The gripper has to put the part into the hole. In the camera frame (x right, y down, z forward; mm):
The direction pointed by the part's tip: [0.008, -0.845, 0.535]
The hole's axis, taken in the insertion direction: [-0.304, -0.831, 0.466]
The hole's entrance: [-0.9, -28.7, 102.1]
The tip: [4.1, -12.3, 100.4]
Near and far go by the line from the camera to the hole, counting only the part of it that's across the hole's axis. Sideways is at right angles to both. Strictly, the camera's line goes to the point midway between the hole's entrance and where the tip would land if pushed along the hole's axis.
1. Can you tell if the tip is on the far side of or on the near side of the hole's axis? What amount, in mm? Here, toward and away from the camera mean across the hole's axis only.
Far side, 6.4 mm
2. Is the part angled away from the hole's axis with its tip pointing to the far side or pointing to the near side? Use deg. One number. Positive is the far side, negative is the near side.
+8.1
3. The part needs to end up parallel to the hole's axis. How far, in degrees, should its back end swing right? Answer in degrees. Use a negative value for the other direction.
+16.5
